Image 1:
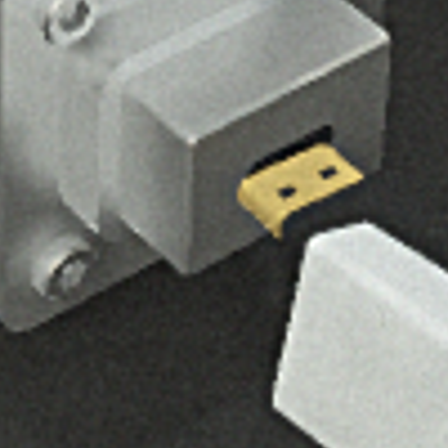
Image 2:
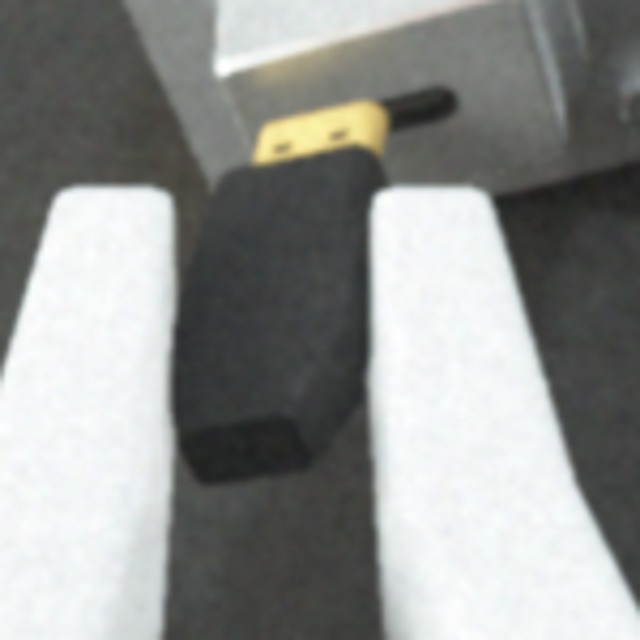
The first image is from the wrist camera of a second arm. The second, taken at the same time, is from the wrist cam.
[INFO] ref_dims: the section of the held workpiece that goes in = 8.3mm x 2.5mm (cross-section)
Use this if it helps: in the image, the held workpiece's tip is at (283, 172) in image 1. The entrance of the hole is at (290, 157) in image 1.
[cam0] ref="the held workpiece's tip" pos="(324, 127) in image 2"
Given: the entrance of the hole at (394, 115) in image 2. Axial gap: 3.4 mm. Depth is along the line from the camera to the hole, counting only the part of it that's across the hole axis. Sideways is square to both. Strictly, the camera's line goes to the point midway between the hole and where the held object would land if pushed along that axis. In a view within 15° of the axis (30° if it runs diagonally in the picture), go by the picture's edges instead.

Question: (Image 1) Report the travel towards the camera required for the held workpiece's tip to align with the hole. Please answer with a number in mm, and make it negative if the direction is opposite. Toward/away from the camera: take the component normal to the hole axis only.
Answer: -5

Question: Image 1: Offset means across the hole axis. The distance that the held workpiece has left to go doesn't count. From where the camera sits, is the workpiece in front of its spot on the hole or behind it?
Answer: in front
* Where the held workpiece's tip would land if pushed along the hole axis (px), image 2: (324, 94)
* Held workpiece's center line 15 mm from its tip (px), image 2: (288, 275)
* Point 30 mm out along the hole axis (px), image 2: (409, 459)
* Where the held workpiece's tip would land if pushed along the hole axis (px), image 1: (253, 147)
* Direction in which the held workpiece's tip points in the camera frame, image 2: [0.16, -0.65, 0.74]

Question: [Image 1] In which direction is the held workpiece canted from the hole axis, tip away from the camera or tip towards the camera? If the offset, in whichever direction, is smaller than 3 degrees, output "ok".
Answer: Away

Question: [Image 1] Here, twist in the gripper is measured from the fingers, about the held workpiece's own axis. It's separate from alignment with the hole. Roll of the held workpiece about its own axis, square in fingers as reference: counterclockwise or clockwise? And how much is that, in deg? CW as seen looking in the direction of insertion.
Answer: 21 degrees counterclockwise
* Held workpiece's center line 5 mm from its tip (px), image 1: (321, 207)

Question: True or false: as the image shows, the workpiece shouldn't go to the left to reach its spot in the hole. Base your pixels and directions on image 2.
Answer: True
